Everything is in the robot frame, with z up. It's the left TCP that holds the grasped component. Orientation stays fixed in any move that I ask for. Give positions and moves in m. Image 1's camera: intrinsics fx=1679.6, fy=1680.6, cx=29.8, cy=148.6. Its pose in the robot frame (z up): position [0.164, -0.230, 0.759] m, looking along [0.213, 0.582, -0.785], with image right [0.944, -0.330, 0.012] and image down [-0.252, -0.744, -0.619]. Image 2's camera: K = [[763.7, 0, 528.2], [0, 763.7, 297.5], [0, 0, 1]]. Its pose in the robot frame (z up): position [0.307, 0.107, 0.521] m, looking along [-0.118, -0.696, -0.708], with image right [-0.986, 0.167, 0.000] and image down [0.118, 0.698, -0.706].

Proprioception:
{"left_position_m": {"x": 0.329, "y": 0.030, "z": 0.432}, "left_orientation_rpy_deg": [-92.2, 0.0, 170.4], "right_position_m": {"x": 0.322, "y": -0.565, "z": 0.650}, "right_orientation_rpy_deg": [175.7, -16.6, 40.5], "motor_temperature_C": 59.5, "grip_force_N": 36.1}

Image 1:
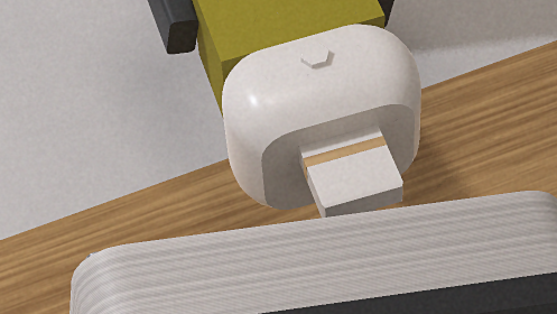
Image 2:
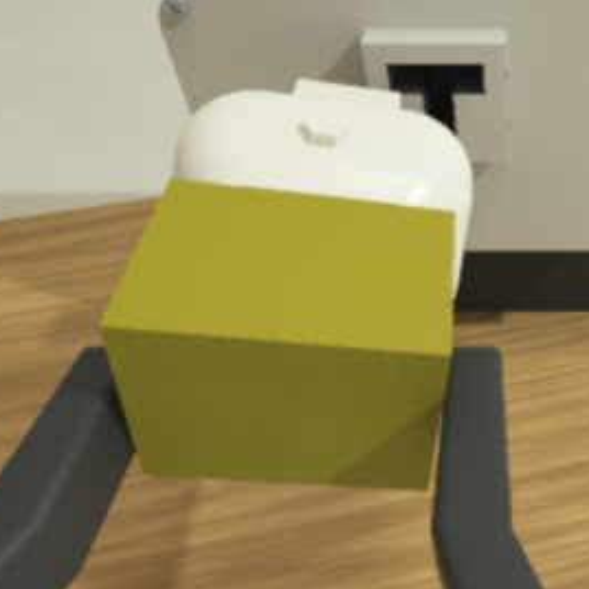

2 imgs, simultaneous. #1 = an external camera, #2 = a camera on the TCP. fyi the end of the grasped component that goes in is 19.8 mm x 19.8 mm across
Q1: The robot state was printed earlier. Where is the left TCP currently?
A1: {"x": 0.329, "y": 0.030, "z": 0.432}

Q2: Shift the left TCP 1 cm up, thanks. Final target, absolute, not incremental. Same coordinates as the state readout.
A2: {"x": 0.329, "y": 0.030, "z": 0.442}

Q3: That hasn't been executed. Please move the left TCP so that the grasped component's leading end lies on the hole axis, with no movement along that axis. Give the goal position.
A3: {"x": 0.311, "y": 0.033, "z": 0.431}
